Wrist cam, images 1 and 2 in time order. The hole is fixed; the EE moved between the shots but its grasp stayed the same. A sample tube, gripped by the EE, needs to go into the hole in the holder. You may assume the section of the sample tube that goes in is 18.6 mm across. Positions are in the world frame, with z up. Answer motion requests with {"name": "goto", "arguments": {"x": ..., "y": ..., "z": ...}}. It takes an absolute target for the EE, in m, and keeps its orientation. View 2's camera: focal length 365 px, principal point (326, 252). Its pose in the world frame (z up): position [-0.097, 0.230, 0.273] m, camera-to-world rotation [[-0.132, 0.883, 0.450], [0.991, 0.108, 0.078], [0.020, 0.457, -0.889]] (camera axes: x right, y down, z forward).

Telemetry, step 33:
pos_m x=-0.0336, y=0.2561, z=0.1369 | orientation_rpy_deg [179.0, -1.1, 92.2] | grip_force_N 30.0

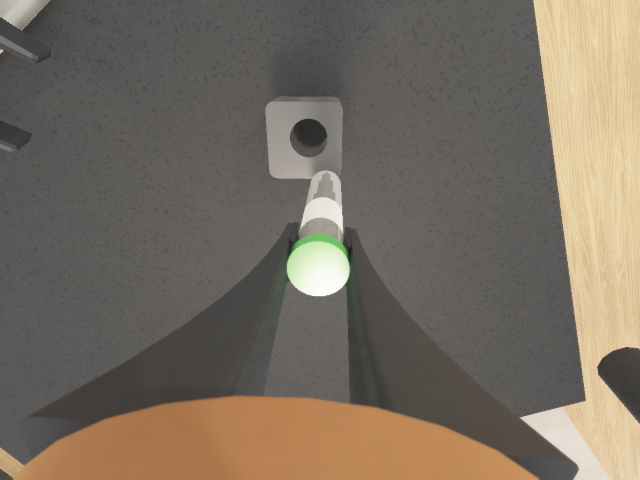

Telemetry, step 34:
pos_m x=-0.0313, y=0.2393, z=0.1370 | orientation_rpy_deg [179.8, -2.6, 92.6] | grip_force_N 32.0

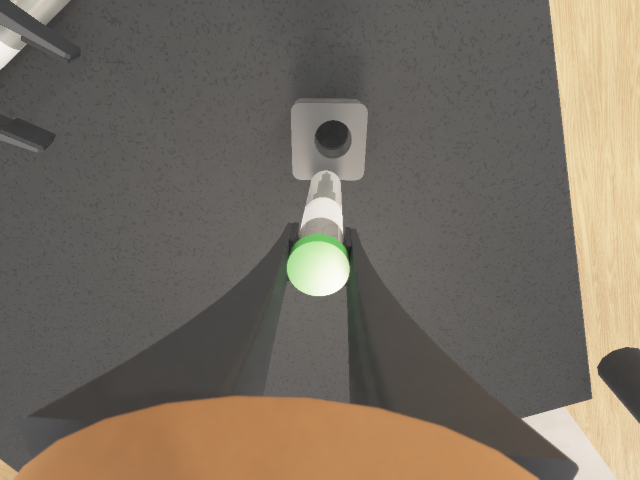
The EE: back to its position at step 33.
{"name": "goto", "arguments": {"x": -0.0336, "y": 0.2561, "z": 0.1369}}

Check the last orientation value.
[179.8, -2.6, 92.6]

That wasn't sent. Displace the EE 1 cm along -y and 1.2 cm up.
{"name": "goto", "arguments": {"x": -0.0313, "y": 0.2293, "z": 0.1490}}
